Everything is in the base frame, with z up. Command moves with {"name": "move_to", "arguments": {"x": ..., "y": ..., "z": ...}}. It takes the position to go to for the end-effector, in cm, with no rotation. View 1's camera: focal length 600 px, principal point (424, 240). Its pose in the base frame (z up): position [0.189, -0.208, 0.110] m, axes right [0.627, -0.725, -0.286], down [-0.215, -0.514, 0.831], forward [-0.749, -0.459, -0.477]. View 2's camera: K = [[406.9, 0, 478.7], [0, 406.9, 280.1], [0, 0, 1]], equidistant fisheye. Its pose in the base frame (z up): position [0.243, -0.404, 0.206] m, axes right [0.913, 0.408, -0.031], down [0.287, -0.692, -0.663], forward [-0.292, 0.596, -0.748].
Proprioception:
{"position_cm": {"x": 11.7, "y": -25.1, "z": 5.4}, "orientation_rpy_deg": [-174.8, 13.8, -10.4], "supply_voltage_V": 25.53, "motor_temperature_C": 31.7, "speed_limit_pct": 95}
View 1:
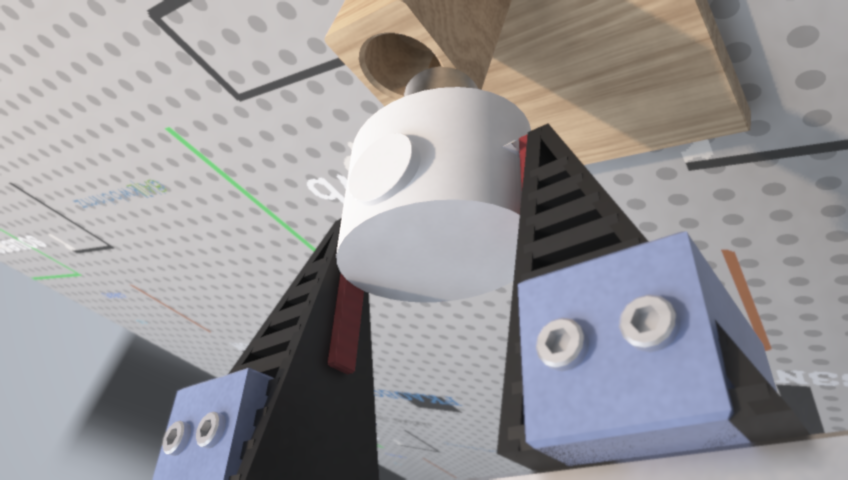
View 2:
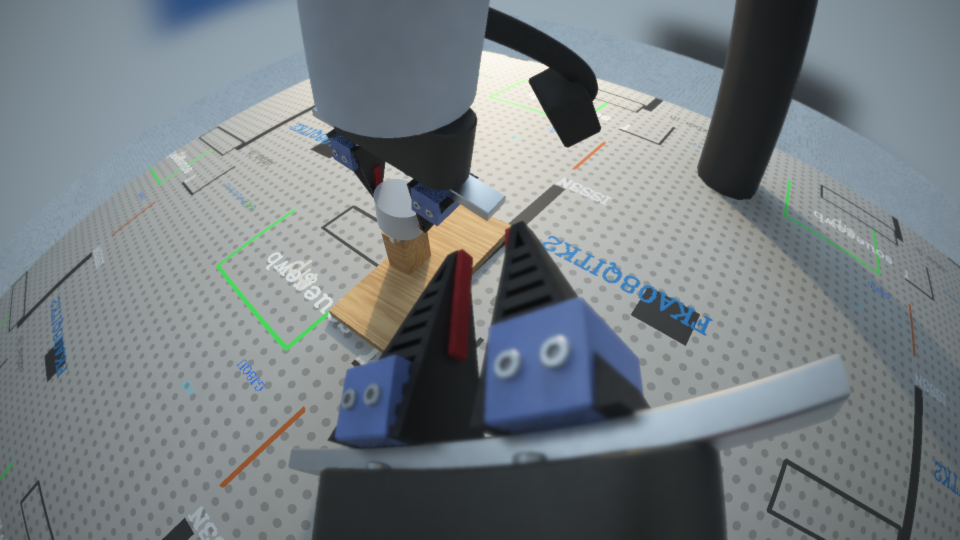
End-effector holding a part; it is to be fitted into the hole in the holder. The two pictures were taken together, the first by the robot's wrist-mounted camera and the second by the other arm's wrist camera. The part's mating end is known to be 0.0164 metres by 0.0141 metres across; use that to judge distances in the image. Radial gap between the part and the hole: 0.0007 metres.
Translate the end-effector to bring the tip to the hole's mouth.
{"name": "move_to", "arguments": {"x": 11.3, "y": -24.3, "z": 5.2}}
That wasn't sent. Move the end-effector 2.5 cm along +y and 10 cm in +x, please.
{"name": "move_to", "arguments": {"x": 21.7, "y": -22.6, "z": 5.4}}
